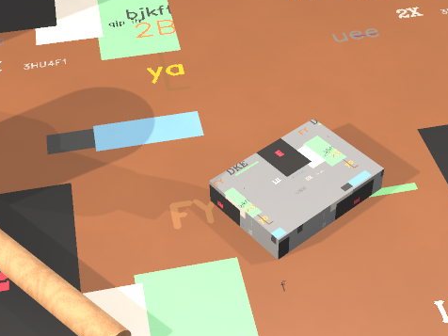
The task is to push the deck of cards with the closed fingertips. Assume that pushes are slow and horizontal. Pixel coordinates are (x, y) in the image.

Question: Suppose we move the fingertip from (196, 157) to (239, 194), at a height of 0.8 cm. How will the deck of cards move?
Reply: It slides, and turns counterclockwise by about 20° (seen from above).
